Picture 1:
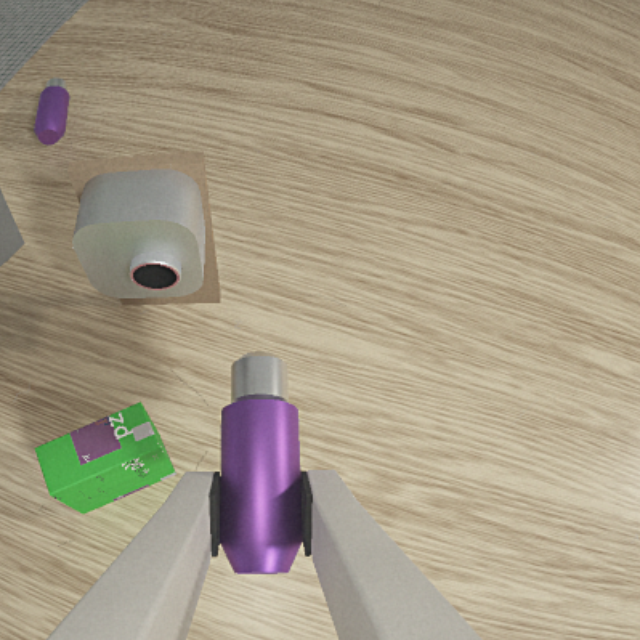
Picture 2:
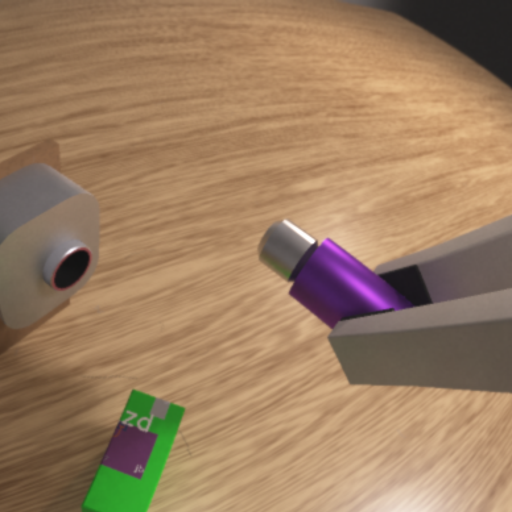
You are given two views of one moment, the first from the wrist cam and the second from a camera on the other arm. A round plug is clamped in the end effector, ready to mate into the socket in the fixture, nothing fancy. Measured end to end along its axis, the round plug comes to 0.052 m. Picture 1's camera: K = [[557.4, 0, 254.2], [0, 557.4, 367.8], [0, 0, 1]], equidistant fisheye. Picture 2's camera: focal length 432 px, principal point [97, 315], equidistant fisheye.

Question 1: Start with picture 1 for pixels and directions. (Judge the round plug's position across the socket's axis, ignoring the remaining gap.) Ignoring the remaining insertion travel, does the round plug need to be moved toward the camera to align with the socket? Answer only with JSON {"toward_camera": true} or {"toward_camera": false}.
{"toward_camera": false}

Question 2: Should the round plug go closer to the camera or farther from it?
Farther

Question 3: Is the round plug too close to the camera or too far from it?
Too close

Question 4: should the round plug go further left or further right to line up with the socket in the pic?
further left

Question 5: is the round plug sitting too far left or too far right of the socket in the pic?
too far right

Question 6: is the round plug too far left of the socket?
no
